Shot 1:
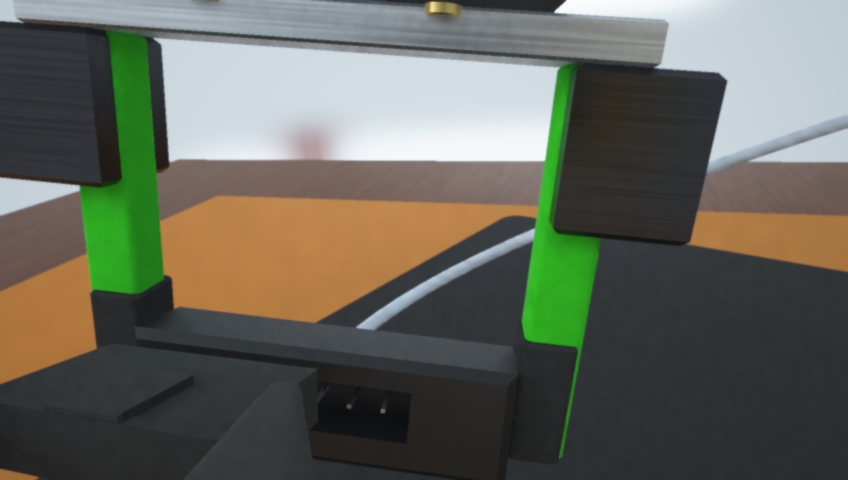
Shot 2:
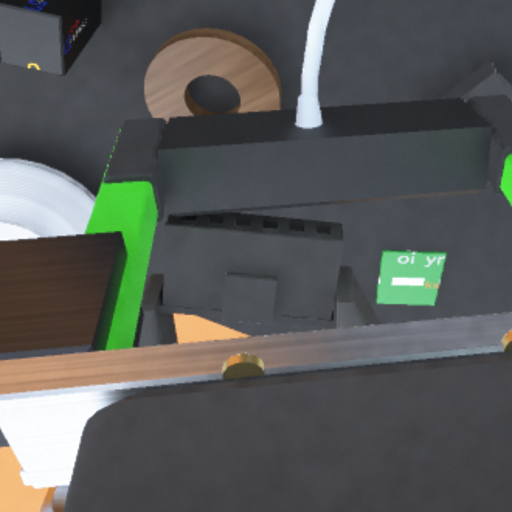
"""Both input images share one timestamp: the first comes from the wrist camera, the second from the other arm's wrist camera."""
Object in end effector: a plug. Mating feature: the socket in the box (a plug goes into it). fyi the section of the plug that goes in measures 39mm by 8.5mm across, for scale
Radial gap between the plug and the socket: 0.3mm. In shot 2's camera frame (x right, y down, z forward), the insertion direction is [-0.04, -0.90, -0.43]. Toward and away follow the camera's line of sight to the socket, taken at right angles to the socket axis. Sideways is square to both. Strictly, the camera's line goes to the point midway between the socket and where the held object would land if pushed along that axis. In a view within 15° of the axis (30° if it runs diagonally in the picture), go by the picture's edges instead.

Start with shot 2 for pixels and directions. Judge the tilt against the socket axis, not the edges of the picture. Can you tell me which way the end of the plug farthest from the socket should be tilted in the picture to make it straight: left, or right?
Right

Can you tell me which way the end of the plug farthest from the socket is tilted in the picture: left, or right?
Left

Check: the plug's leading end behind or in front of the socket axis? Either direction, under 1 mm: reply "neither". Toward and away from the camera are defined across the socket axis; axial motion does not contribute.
in front

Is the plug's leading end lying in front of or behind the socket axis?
in front

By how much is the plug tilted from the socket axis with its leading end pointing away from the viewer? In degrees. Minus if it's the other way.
-1

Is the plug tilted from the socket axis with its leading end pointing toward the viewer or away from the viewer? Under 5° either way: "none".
none
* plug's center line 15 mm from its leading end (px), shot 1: [138, 420]
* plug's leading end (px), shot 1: [210, 379]
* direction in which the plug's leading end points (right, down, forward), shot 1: [0.26, -0.12, 0.96]
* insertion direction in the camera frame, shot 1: [0.10, -0.11, 0.99]

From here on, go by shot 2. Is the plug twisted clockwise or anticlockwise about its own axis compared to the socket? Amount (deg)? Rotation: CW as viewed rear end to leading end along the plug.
4° anticlockwise
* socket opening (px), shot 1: [296, 403]
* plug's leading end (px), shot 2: [256, 223]
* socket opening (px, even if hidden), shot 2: [312, 189]

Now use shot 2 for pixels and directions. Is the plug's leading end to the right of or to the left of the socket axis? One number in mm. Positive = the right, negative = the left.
-13

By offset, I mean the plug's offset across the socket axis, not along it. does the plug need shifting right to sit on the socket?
yes
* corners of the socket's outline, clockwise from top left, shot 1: [188, 364], [411, 393], [406, 443], [186, 413]
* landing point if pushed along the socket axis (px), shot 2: [254, 203]
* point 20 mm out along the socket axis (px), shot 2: [315, 263]
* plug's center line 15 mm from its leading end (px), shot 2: [251, 278]
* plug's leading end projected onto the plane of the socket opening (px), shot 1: [225, 368]
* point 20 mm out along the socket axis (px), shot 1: [244, 466]

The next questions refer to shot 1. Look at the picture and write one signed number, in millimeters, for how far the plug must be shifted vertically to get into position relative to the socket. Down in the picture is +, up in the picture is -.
+13 mm

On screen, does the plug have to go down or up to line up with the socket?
Down

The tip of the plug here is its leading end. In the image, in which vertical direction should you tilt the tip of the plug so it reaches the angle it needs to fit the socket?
Up

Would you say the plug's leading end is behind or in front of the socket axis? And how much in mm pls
5 mm behind
